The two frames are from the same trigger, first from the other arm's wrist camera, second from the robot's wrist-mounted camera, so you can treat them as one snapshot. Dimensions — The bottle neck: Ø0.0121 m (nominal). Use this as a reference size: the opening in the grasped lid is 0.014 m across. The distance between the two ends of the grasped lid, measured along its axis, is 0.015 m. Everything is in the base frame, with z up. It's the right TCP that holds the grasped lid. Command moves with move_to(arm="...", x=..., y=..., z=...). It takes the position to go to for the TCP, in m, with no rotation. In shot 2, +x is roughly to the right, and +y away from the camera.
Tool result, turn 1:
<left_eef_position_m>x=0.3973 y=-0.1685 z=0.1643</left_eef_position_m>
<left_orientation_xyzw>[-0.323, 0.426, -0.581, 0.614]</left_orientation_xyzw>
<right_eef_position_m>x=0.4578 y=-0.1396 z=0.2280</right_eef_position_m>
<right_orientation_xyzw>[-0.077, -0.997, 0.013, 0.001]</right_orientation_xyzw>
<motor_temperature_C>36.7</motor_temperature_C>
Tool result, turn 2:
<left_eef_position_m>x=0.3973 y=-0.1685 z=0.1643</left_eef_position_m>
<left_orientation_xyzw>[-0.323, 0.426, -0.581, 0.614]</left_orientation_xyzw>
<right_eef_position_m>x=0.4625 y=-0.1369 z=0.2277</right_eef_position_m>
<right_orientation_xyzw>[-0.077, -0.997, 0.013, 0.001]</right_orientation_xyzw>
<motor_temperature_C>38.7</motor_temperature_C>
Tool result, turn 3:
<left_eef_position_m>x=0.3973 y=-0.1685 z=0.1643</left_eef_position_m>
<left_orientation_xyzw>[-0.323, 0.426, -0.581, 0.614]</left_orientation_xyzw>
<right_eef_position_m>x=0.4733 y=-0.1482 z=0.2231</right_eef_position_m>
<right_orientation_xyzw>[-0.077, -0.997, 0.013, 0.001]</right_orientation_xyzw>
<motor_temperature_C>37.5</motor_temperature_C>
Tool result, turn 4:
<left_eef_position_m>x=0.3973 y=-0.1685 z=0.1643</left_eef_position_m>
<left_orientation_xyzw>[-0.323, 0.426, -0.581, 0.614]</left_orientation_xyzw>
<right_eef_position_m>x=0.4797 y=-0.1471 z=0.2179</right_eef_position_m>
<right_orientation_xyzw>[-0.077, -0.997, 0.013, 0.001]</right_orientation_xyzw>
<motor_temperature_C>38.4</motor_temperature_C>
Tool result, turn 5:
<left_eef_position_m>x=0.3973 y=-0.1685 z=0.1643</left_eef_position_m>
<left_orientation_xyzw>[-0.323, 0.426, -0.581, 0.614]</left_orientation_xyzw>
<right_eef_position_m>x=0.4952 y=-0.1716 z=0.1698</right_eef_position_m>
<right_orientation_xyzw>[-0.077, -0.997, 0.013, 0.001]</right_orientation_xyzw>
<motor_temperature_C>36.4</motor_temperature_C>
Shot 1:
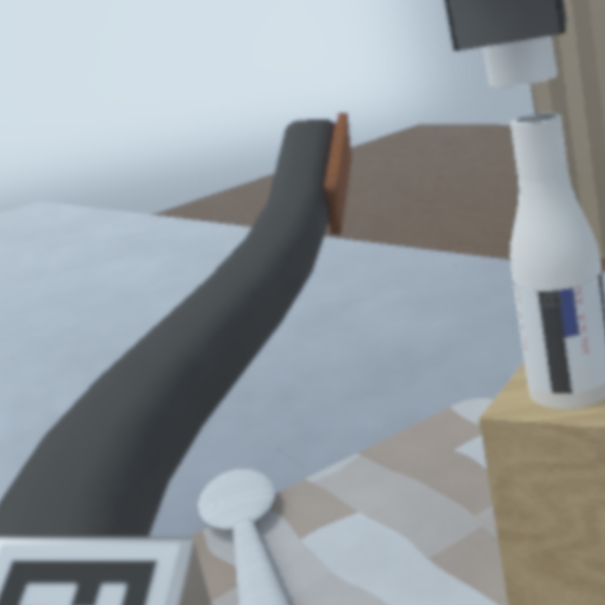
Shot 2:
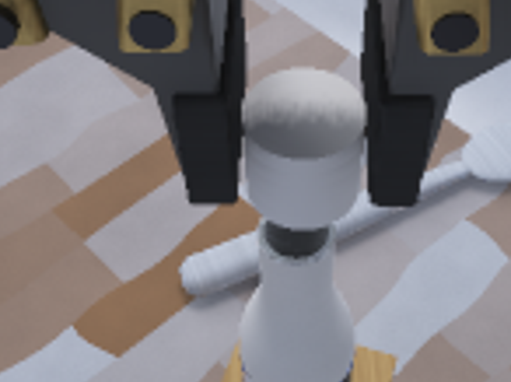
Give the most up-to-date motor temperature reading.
36.4 C
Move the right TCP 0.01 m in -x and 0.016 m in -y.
move_to(arm="right", x=0.4852, y=-0.1876, z=0.1698)
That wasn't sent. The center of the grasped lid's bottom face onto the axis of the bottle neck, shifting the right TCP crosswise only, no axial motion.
move_to(arm="right", x=0.4939, y=-0.1732, z=0.1698)
